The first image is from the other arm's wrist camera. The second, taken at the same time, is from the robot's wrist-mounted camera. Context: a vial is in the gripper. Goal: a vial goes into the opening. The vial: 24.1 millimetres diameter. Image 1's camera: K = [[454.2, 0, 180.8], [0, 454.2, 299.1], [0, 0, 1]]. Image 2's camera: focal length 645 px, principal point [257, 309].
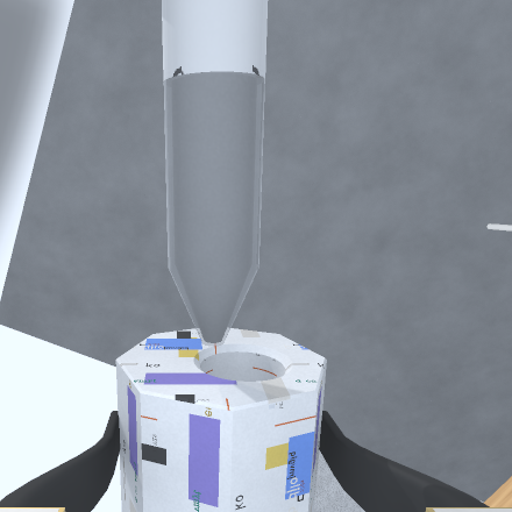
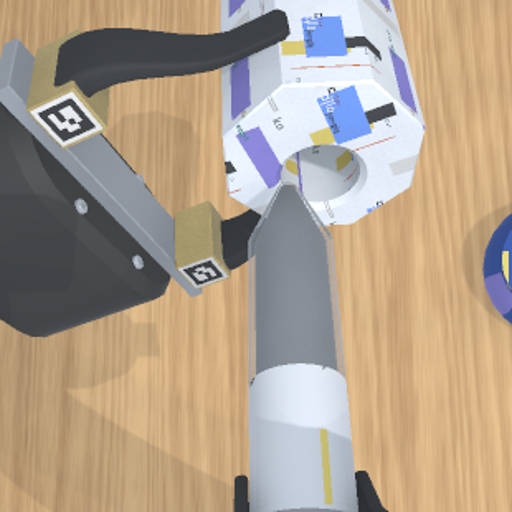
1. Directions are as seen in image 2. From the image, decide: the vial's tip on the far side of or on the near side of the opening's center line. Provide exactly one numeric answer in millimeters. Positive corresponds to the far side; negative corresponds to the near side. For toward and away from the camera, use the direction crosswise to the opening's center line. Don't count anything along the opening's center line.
-7

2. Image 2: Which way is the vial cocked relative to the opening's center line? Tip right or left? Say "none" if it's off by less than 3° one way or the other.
none

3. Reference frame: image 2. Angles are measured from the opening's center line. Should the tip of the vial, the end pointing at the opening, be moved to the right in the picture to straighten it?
No
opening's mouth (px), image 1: [242, 360]
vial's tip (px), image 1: [212, 342]
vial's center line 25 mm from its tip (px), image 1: [213, 253]
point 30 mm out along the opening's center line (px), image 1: [246, 262]
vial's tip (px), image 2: [287, 188]
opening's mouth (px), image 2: [320, 179]
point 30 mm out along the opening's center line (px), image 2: [330, 254]
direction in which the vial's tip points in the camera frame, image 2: [-0.01, -0.84, 0.54]
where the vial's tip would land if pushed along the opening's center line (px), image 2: [285, 167]
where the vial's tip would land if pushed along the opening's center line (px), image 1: [212, 371]
